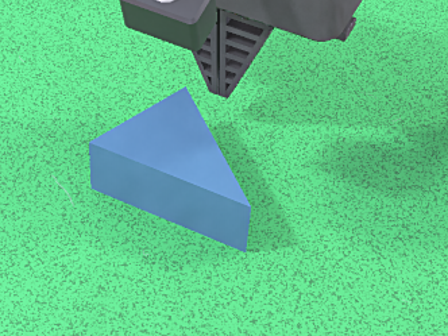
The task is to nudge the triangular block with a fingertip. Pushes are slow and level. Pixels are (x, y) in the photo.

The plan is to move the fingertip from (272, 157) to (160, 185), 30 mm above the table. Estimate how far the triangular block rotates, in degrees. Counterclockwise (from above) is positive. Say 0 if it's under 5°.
-49
